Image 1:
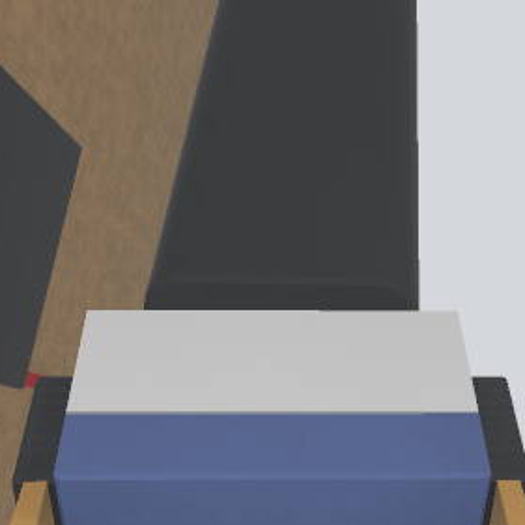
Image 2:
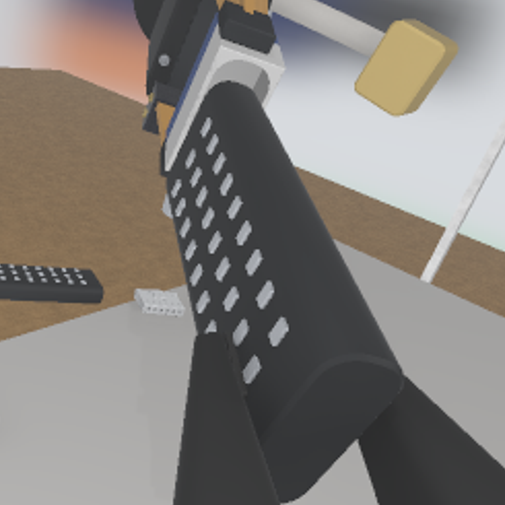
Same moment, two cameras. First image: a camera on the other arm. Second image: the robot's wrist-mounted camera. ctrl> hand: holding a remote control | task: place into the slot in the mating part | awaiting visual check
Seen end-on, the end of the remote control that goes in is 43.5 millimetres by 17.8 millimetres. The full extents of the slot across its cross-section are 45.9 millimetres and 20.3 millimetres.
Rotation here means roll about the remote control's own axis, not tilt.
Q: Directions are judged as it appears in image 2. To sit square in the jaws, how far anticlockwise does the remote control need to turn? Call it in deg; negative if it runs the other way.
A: +19
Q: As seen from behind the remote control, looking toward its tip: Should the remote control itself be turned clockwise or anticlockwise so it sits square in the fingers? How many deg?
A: 19° anticlockwise
